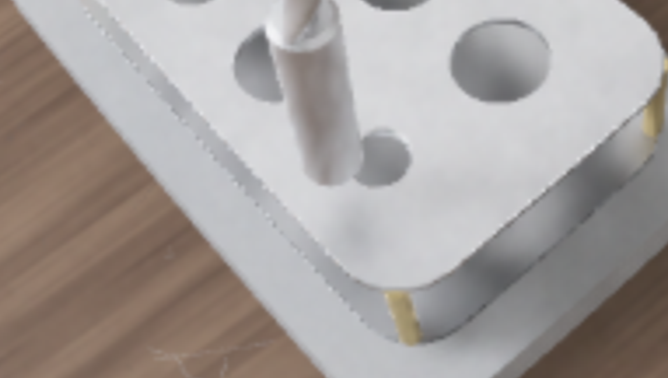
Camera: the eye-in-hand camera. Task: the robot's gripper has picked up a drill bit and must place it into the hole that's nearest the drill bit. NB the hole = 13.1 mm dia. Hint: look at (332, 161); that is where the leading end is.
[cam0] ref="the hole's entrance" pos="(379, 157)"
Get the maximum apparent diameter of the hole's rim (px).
63 px
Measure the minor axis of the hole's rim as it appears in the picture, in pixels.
54 px
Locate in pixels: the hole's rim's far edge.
(370, 132)
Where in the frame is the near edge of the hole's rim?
(387, 183)
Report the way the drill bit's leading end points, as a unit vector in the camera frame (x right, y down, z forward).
[0.07, 0.55, 0.83]
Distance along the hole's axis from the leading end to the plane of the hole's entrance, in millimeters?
14 mm
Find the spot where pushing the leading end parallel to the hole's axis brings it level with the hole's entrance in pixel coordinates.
(343, 193)
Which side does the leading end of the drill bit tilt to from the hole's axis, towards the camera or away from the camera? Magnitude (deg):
away, 3 degrees
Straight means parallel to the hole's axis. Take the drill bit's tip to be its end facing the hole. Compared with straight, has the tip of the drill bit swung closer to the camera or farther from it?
farther
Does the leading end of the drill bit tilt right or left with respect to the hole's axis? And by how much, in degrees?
left, 3 degrees
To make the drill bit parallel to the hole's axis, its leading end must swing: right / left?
right
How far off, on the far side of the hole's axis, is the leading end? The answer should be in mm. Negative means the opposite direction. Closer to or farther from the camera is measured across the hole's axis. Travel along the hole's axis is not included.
-6
